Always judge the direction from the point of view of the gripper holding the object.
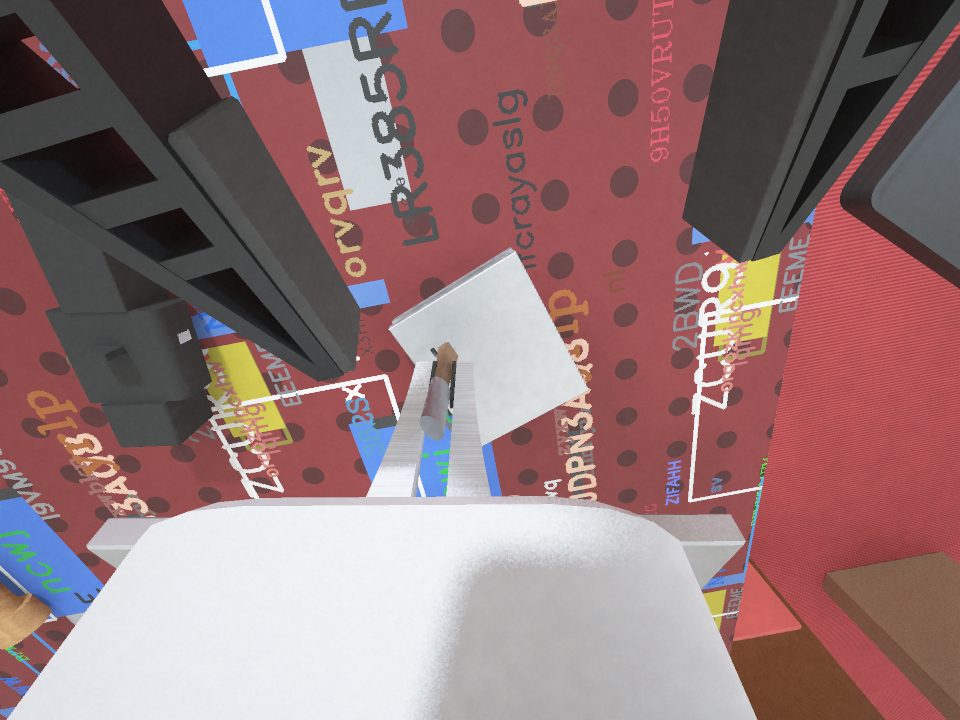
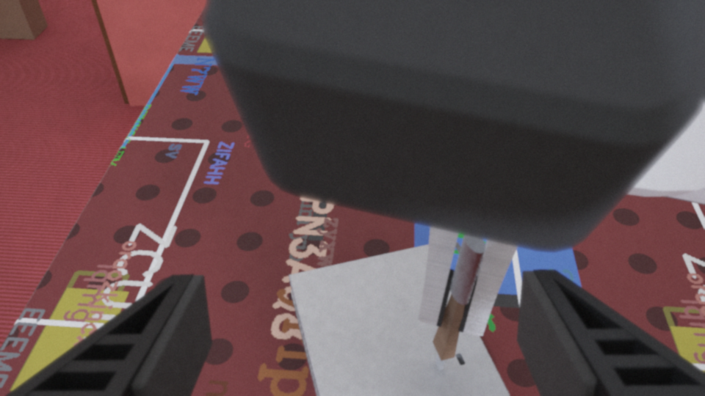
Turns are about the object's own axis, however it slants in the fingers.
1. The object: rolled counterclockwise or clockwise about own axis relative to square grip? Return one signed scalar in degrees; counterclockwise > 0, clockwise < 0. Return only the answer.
32
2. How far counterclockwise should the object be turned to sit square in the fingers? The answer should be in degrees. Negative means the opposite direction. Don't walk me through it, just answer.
-32
